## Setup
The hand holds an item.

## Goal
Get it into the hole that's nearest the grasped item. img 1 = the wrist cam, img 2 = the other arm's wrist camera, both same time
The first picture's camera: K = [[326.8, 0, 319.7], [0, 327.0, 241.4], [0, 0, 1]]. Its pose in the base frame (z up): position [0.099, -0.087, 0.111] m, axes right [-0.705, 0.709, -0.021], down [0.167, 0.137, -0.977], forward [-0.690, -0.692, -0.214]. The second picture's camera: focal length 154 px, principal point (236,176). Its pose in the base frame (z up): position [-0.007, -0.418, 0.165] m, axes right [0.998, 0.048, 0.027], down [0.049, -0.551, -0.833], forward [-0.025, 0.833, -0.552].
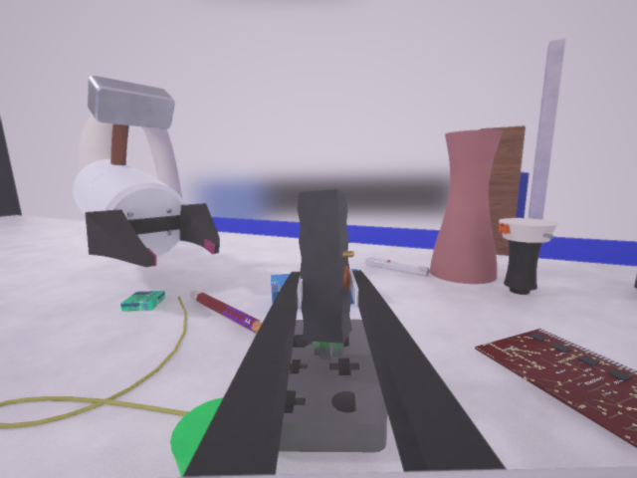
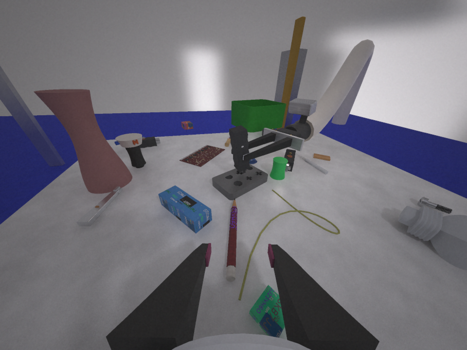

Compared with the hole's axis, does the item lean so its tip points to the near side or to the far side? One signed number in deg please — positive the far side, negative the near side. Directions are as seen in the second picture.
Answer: 9
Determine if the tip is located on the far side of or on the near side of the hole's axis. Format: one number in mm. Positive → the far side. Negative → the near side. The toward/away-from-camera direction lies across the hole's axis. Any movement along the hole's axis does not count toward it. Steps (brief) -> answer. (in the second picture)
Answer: The second picture: tip at (242,171), hole at (239,172)
The first picture: tip at (329,354), hole at (344,366)
Let g be the gap along the axis, d the offset away from the second picture's camera, and s the offset to the right in the second picture
s ≈ 4.9 mm
In the second picture it looks 2.3 mm out along the axis: 0.85 g + 0.53 d - 0.01 s = 2.3
In the first picture it looks 5.2 mm out along the axis: 0.84 g - 0.36 d - 0.41 s = 5.2
Solving: g = 6.2 mm, d = -5.5 mm
Final answer: -5.5
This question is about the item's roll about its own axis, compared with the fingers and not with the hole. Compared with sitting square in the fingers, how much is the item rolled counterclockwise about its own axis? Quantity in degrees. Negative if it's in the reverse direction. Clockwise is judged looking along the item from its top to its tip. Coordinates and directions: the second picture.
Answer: -16
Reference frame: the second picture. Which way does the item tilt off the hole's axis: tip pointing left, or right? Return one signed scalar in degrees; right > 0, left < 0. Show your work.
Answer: Tip at (242,171)
50 mm back along its center line: (239,146)
If it were straight, that would be at (244,144)
The difference has a component of 4.1 px left
At about 0.64 px/mm, that's 4.1 / 0.64 = 6.4 mm
Its top leans asin(6.4 / 50) = 7° that way, so its tip points right
Final answer: 7
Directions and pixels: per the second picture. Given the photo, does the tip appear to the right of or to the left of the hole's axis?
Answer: right
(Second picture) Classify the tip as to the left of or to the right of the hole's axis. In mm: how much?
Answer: right, 4.9 mm
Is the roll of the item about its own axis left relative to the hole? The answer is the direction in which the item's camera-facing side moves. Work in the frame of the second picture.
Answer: yes
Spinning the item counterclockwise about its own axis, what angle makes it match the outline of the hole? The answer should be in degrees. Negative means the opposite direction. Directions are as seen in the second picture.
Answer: 14
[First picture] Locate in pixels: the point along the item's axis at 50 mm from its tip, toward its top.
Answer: (325,251)
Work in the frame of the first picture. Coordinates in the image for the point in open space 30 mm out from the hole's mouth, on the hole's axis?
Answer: (344,309)
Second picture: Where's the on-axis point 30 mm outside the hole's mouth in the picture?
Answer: (240,157)
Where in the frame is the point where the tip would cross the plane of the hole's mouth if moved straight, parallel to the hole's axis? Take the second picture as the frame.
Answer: (242,174)
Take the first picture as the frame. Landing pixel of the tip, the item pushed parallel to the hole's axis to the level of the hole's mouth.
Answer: (329,366)
